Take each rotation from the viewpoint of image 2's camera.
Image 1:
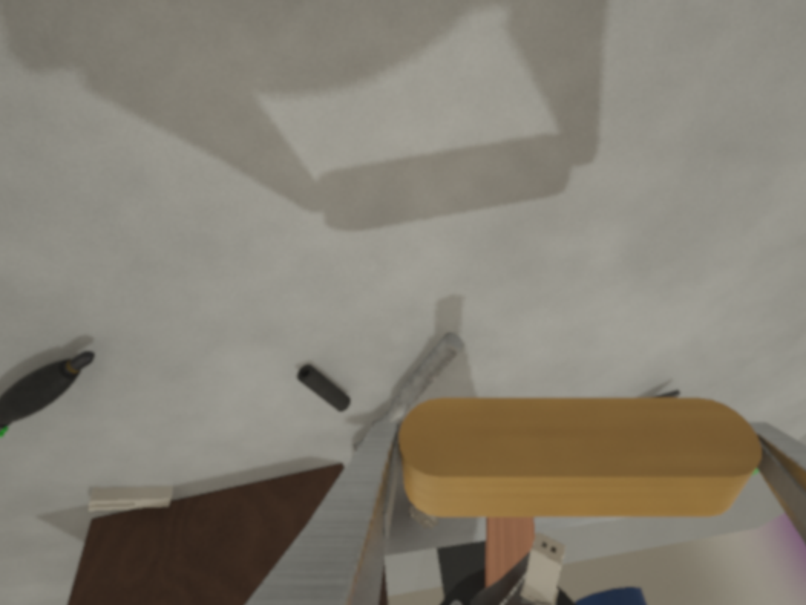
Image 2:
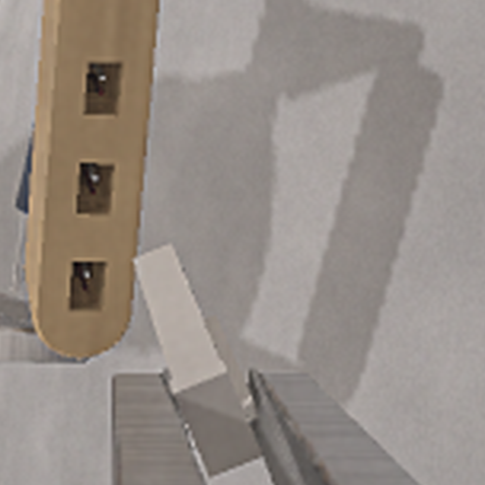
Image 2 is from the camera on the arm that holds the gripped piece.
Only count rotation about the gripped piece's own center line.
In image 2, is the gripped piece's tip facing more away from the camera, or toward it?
Away
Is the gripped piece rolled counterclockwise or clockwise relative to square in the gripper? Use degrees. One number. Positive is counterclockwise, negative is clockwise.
24
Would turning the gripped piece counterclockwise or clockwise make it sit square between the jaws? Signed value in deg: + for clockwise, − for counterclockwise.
24
